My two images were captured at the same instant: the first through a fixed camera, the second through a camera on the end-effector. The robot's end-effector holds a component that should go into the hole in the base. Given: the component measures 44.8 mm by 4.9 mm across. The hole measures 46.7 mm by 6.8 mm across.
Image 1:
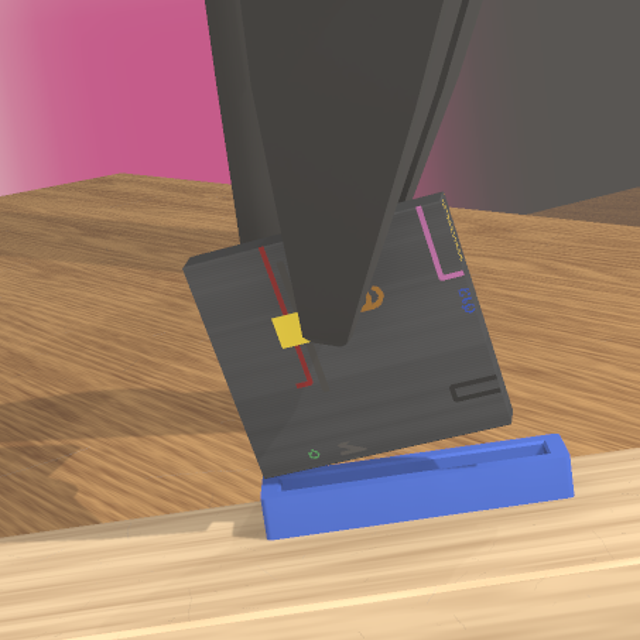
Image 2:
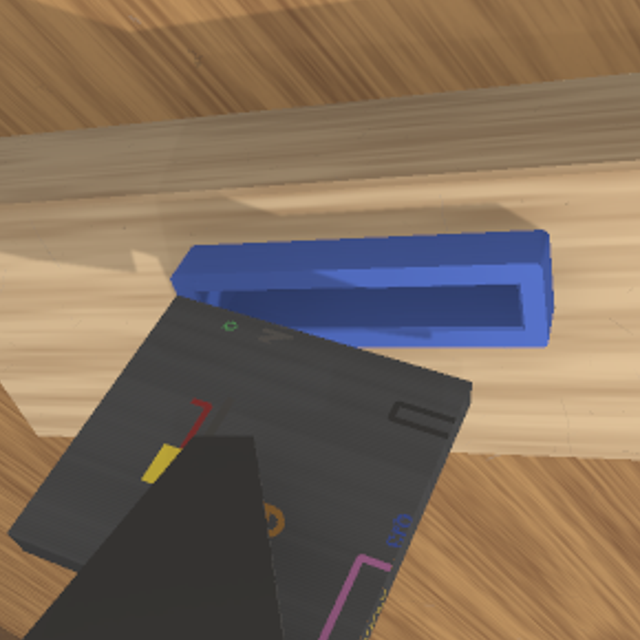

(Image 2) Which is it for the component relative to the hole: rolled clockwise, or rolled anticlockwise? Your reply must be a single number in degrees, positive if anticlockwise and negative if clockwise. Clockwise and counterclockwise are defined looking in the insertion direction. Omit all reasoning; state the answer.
-12
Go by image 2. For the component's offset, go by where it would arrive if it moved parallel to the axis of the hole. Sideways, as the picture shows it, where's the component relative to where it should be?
Too far left
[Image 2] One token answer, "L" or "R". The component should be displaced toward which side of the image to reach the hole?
R
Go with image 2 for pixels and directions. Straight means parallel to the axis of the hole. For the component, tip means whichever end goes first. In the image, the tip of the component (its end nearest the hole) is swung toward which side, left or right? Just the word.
right
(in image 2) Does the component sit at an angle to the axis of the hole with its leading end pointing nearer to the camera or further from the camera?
nearer
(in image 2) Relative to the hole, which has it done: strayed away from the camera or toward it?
away
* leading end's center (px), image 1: (387, 445)
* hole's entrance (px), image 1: (413, 465)
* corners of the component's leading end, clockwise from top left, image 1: (270, 465), (513, 411), (511, 424), (264, 479)
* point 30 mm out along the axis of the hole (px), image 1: (391, 299)
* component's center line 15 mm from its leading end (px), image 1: (360, 369)
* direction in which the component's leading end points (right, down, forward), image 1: [0.30, 0.89, 0.36]
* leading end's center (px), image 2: (319, 346)
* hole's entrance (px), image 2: (352, 310)
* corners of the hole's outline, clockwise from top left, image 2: (197, 294), (516, 286), (521, 328), (213, 330)
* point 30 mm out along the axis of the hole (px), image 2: (284, 469)
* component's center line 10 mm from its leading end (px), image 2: (288, 401)
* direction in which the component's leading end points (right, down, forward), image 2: [0.39, -0.79, 0.48]
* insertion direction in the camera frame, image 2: [0.25, -0.72, 0.65]
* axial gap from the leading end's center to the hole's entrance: 5.0 mm
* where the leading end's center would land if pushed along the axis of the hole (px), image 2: (329, 324)
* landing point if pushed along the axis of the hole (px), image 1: (391, 473)
